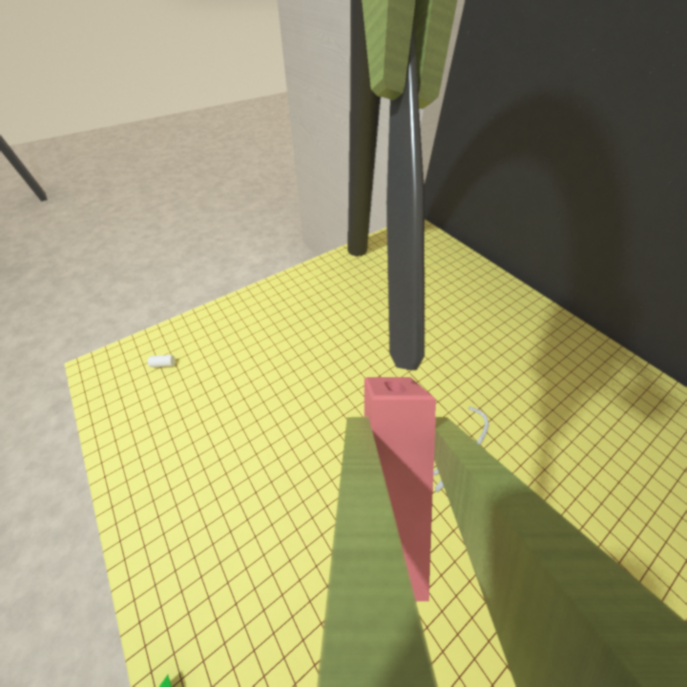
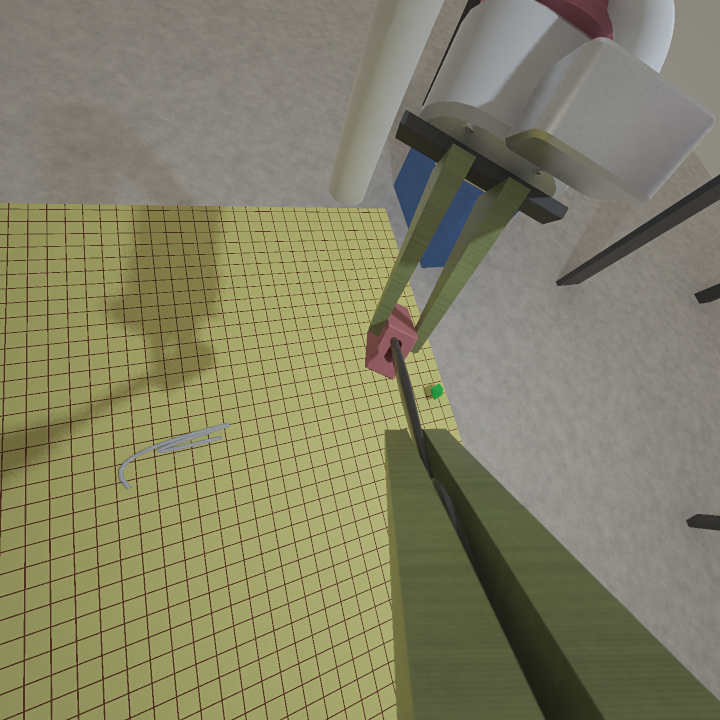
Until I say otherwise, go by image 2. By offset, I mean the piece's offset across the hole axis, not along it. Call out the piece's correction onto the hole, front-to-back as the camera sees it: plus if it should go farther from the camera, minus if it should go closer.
+5.2 mm
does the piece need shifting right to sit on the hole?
no
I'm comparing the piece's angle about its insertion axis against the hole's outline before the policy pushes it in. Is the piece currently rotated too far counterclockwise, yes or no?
Yes.
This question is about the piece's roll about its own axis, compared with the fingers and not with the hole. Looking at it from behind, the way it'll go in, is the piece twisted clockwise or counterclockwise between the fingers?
counterclockwise
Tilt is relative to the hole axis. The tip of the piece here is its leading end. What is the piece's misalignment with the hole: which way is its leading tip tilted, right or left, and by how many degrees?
Left, 2 degrees
